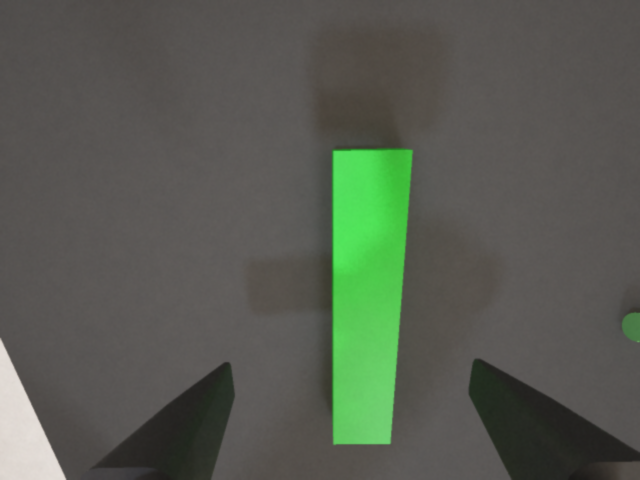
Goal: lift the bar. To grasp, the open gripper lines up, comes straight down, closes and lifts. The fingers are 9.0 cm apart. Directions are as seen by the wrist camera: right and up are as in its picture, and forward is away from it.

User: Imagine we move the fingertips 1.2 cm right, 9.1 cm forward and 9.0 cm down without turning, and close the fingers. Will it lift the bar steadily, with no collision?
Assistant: No.

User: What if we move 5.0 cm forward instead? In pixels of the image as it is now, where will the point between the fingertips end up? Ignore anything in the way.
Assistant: (342, 337)

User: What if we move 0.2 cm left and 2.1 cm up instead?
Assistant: (347, 322)

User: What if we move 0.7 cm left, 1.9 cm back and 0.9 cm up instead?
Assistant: (336, 374)
